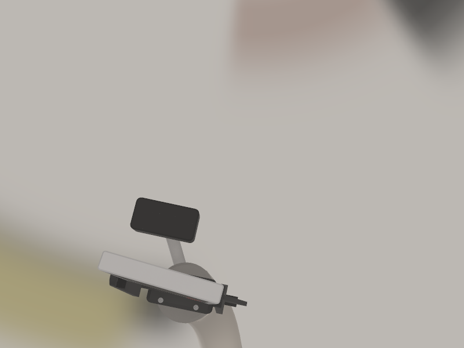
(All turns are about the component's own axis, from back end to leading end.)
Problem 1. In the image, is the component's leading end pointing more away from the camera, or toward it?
Toward
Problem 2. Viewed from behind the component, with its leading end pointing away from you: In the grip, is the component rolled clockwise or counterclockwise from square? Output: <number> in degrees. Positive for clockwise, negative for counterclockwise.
-4
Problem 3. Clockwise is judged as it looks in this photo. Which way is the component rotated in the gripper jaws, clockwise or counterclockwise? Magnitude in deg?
Clockwise, 4°
